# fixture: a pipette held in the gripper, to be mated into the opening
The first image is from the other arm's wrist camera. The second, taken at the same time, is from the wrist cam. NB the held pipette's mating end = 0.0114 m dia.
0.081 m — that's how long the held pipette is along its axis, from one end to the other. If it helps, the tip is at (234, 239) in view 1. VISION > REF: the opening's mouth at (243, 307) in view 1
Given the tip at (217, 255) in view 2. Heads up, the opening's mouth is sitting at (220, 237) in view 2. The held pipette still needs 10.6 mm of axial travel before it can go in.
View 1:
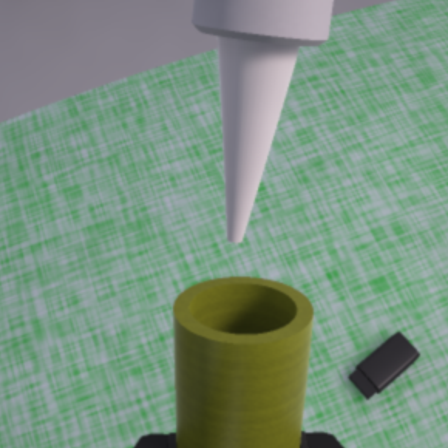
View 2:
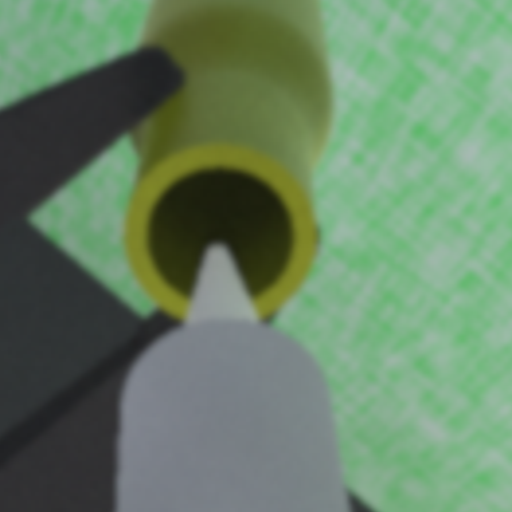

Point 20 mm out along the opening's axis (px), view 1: (247, 181)
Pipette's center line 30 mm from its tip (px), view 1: (259, 35)
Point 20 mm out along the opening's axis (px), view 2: (214, 309)
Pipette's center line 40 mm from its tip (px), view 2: (229, 469)
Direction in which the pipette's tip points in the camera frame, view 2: [0.00, -0.41, 0.91]
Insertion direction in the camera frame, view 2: [0.05, -0.33, 0.94]
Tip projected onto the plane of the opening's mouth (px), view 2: (220, 220)
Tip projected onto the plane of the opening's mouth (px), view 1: (232, 302)

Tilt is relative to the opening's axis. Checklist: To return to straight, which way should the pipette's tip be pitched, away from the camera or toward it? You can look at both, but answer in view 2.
The tip should be pitched 4° away from the camera.

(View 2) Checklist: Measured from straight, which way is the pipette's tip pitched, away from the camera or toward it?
The tip is pitched 4° toward the camera.

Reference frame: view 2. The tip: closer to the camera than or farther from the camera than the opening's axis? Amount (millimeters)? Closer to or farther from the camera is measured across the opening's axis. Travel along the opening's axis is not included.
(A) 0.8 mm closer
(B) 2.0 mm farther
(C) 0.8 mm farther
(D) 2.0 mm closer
D

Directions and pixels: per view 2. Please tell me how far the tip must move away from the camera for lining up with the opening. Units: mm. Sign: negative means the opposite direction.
+2.0

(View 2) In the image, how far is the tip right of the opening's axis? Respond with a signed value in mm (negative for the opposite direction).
-0.1

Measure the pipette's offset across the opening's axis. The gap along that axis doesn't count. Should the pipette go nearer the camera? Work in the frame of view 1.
Yes

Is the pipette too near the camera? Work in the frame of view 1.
No

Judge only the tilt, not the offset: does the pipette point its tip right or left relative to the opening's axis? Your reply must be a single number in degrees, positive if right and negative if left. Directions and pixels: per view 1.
-6

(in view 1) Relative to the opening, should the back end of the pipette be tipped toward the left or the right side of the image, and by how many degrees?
Toward the left side, 6 degrees
